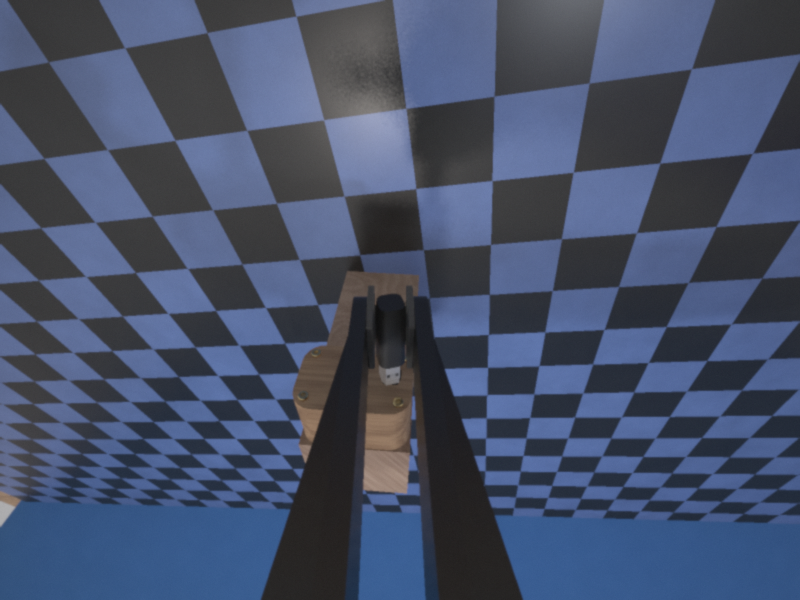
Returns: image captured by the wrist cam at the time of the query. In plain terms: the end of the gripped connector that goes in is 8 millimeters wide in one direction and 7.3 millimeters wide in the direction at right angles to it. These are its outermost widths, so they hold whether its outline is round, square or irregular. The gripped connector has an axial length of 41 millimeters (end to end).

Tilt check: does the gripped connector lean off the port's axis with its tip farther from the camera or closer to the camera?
closer
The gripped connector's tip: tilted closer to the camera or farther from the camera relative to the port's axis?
closer
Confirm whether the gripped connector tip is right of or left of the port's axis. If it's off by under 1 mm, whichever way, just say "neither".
neither
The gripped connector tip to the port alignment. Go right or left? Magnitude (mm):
right, 0.4 mm
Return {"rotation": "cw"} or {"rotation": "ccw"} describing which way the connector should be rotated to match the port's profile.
{"rotation": "cw"}
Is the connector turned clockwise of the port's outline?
No.
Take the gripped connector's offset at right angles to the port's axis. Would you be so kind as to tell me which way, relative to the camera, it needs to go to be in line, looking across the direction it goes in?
Away from the camera
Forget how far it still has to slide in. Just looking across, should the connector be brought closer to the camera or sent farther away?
farther away
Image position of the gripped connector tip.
[390, 377]
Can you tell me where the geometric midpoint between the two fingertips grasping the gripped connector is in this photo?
[390, 306]
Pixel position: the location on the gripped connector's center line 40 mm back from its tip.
[390, 305]
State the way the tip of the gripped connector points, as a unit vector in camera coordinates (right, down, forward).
[-0.02, 0.78, 0.63]
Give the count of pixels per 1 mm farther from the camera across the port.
1.9
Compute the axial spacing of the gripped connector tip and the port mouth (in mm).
3.8 mm
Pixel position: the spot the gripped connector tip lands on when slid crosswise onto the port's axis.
[391, 371]
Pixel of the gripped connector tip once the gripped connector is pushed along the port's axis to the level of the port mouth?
[390, 382]
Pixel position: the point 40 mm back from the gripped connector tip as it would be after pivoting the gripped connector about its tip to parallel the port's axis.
[389, 310]
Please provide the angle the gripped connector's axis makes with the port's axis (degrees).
4°
